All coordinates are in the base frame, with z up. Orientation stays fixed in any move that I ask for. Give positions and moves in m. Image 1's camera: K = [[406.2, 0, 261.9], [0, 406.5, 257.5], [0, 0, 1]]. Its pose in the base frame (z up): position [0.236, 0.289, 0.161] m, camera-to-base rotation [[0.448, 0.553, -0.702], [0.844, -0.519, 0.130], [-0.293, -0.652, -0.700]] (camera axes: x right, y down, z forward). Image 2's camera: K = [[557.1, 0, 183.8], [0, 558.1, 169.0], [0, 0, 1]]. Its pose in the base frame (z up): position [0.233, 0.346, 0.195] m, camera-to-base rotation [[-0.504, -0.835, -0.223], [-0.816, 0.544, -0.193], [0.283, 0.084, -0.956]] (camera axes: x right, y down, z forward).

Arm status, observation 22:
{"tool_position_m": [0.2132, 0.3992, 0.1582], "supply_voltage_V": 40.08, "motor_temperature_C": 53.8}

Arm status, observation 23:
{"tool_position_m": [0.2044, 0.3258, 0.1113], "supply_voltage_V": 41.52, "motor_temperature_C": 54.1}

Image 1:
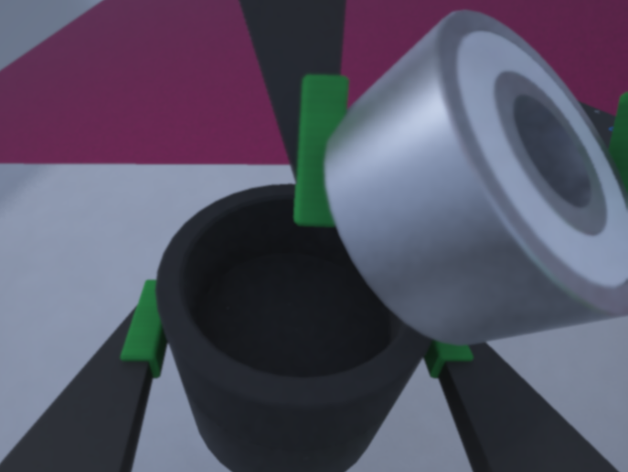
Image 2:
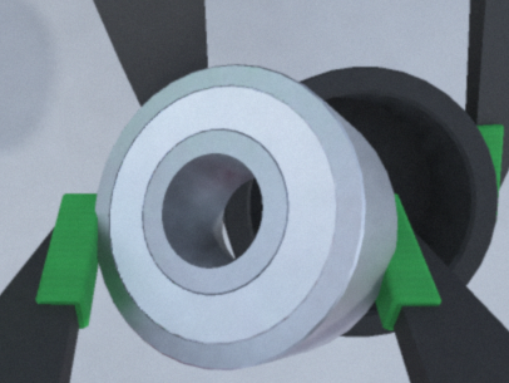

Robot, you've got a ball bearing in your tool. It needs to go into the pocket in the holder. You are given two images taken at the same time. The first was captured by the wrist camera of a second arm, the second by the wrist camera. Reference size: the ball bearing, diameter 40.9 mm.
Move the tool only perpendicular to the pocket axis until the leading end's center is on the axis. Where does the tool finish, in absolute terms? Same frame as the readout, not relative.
[0.1952, 0.3092, 0.1171]
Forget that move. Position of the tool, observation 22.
[0.2132, 0.3992, 0.1582]
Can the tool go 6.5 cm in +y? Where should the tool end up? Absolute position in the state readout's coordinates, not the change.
[0.2044, 0.3908, 0.1113]
